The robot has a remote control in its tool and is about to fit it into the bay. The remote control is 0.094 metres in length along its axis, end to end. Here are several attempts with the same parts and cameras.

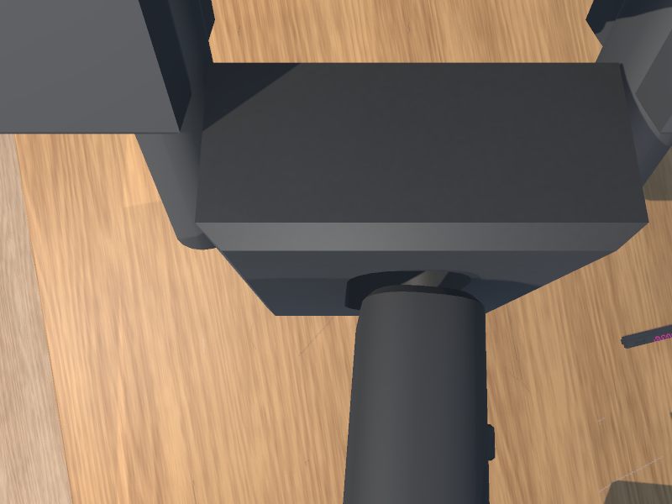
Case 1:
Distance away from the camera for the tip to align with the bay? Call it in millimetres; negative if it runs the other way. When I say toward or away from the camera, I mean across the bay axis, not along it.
1.2
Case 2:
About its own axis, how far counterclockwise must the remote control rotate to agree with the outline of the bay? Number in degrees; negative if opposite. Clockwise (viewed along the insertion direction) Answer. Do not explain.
0
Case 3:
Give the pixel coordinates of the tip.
[411, 313]
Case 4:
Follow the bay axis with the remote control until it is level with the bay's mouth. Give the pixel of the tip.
[410, 293]
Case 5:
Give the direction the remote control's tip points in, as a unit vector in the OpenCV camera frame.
[0.09, -0.93, 0.35]

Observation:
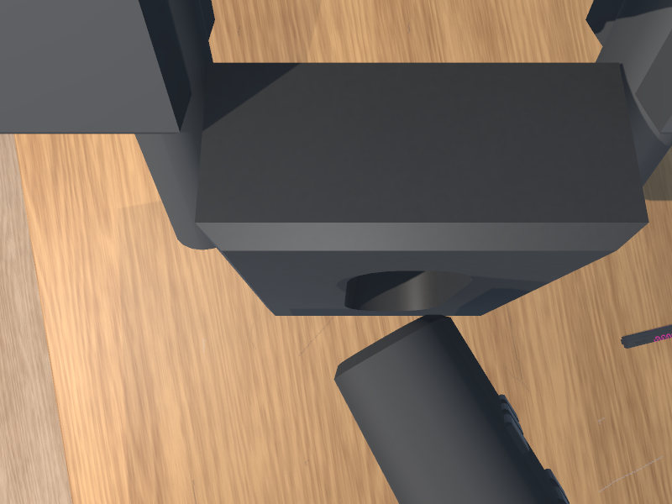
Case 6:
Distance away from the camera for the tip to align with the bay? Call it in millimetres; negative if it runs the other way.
2.3
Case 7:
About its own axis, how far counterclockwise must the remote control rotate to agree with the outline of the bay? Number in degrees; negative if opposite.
-19
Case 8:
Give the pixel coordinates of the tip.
[395, 337]
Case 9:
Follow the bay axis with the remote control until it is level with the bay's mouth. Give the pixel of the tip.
[393, 292]
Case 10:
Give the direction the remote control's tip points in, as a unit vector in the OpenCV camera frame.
[-0.48, -0.84, 0.26]

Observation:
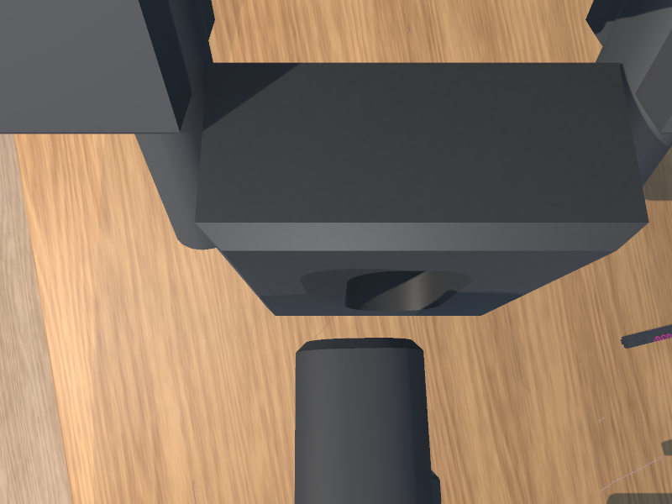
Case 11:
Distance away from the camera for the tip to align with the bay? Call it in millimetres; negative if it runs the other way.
4.2
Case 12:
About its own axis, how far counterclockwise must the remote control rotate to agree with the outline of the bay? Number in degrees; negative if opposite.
-3
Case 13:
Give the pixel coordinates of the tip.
[359, 348]
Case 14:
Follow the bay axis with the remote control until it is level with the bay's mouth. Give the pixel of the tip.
[358, 290]
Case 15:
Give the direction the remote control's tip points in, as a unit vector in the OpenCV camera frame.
[-0.01, -0.96, 0.27]

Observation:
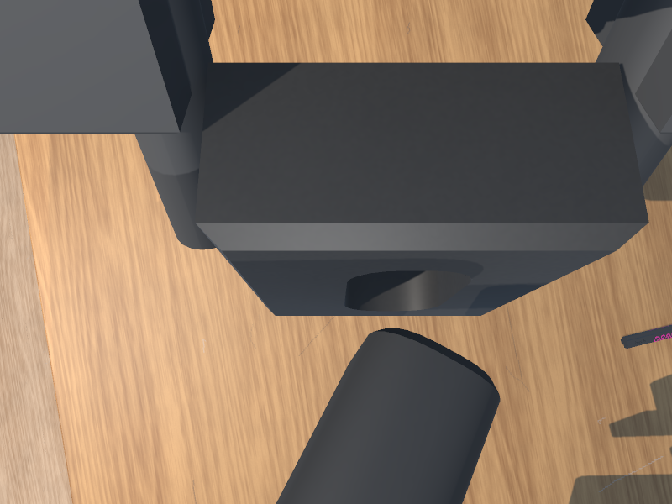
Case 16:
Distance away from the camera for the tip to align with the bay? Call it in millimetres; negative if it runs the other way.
8.4
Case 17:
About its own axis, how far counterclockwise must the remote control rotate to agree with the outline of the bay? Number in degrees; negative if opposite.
3
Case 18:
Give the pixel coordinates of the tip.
[414, 372]
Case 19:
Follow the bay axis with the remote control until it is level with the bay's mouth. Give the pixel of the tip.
[411, 283]
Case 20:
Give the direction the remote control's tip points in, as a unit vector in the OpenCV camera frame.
[0.47, -0.79, 0.39]

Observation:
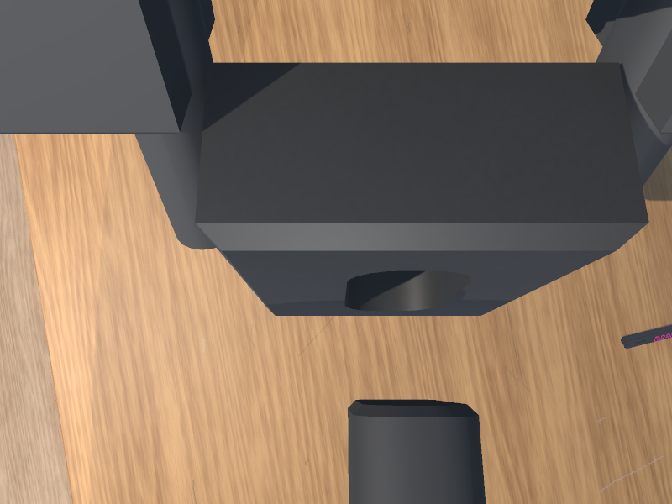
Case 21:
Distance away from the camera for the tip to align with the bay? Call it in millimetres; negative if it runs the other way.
0.0
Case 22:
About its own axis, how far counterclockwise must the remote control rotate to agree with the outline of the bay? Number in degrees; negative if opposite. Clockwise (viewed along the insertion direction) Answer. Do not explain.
0
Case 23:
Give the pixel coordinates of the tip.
[403, 401]
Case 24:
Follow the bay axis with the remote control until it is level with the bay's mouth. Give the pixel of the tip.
[399, 295]
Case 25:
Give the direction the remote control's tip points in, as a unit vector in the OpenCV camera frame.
[0.00, -0.96, 0.27]

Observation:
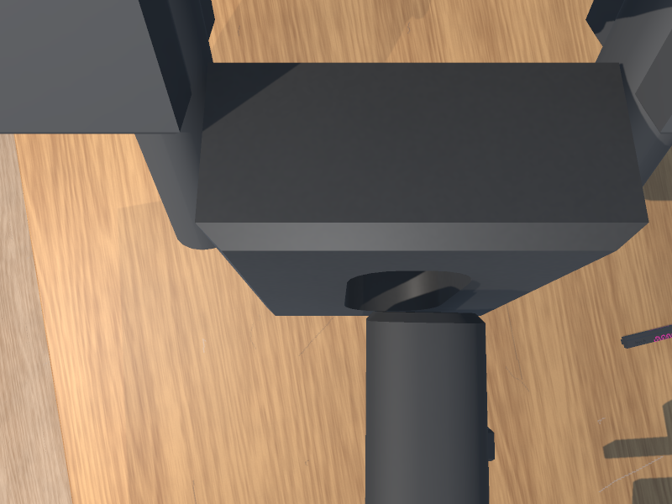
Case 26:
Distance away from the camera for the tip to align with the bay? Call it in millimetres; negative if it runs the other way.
-2.0
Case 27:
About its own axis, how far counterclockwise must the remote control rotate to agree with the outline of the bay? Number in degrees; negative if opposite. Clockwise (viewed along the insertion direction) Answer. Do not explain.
-3
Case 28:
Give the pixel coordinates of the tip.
[417, 312]
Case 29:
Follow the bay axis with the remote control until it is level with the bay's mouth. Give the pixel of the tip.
[416, 297]
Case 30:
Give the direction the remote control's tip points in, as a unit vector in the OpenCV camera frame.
[0.01, -0.99, 0.12]

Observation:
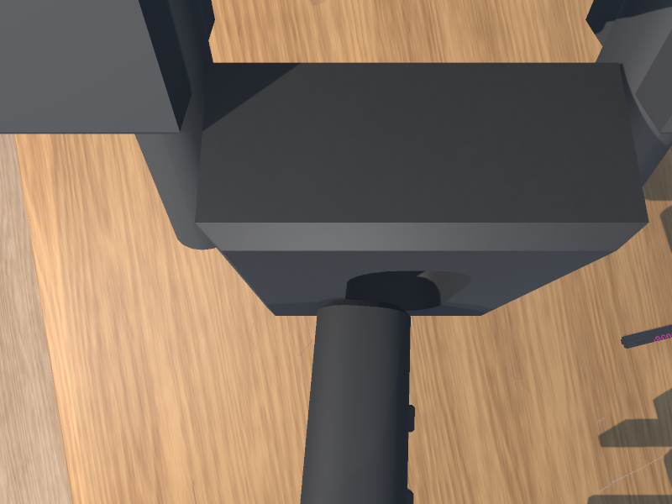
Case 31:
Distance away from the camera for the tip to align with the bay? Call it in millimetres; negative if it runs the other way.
-16.1
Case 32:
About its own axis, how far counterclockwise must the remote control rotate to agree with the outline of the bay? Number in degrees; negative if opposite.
0
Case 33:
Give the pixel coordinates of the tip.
[360, 320]
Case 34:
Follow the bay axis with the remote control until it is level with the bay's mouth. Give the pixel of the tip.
[360, 311]
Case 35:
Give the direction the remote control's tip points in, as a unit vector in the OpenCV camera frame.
[0.08, -0.93, 0.35]

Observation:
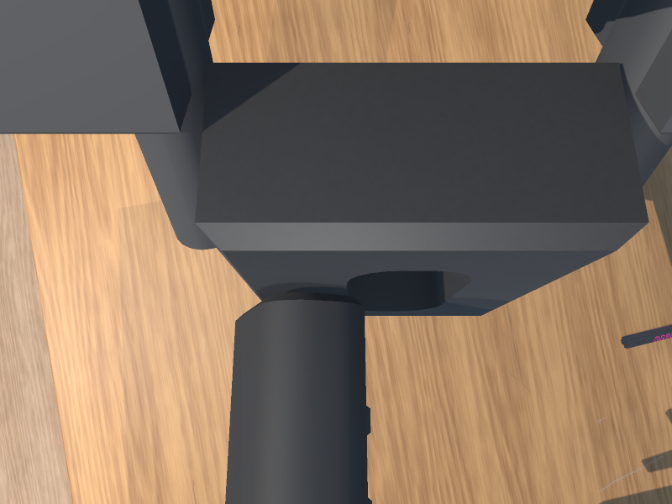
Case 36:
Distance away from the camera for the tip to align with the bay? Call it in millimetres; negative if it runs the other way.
-5.2
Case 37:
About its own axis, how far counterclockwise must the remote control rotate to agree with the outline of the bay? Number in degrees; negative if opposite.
22
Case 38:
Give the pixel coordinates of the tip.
[294, 308]
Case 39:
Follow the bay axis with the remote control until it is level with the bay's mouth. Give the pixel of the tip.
[294, 301]
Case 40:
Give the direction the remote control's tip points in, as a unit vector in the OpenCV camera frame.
[0.00, -0.96, 0.27]
